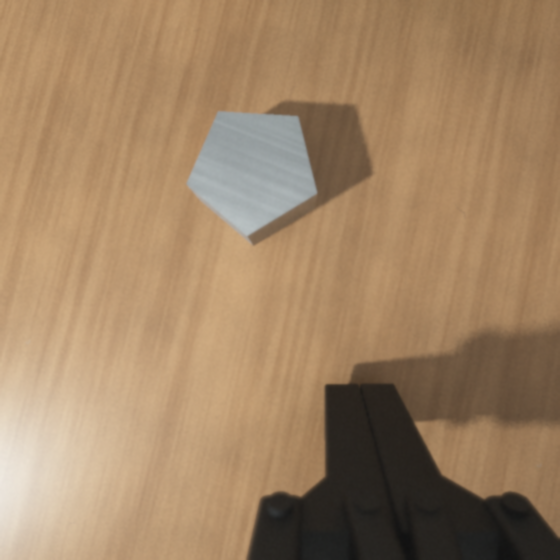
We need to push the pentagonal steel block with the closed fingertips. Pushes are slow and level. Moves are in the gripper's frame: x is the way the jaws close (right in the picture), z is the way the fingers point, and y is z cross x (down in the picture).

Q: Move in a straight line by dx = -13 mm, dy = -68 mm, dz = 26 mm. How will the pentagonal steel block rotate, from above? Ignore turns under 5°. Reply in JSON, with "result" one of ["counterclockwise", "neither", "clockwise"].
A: {"result": "counterclockwise"}

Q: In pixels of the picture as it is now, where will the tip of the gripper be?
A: [308, 154]

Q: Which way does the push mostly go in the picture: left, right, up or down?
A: up

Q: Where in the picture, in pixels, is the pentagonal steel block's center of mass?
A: [256, 177]

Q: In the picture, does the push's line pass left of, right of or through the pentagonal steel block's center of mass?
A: Right of it

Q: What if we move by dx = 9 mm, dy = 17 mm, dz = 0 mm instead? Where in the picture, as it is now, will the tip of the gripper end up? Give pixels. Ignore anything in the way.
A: [387, 461]

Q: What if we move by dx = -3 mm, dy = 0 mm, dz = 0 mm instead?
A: [348, 408]
